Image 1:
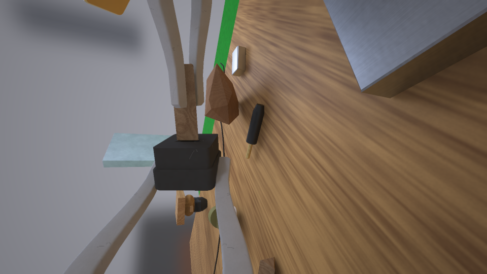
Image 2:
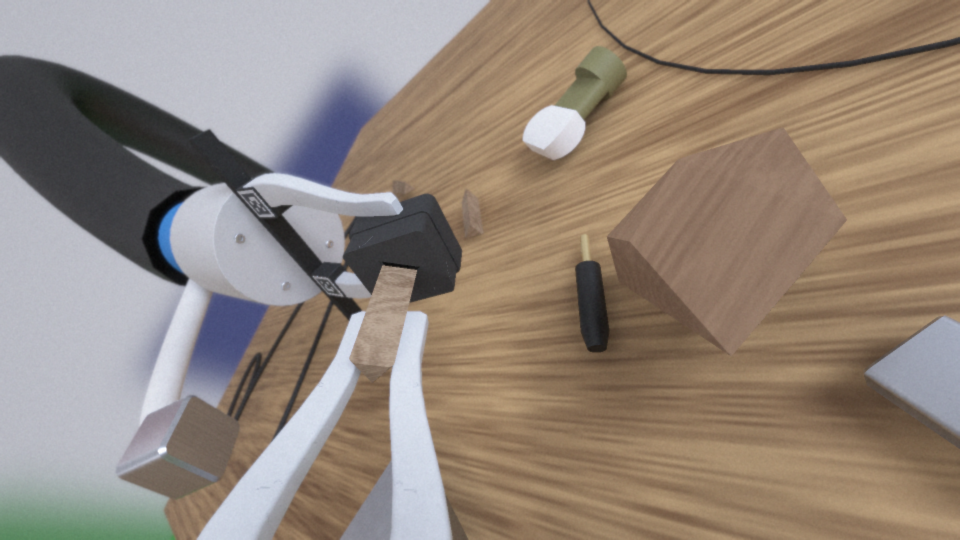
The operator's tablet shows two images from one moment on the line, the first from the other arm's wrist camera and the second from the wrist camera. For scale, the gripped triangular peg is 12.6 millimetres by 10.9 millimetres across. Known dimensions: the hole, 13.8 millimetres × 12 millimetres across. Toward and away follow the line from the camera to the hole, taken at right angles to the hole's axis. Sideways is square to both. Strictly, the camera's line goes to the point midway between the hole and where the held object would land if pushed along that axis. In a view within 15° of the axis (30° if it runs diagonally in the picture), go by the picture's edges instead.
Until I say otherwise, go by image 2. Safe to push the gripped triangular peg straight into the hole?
Yes. It's lined up and straight, so guide it straight in.
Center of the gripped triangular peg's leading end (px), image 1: (189, 139)
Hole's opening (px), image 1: (189, 139)
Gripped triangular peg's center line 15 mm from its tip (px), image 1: (187, 114)
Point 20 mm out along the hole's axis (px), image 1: (186, 106)
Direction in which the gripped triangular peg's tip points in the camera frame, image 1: [0.01, 0.97, 0.24]
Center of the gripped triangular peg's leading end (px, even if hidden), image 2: (400, 274)
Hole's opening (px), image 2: (400, 273)
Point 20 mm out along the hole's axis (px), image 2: (388, 313)
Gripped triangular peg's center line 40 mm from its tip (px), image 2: (373, 364)
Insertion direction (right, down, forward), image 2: [0.03, -0.65, 0.76]
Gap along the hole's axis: 0.2 mm
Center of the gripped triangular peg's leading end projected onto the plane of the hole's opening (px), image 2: (400, 273)
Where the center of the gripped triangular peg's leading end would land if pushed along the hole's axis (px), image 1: (189, 139)
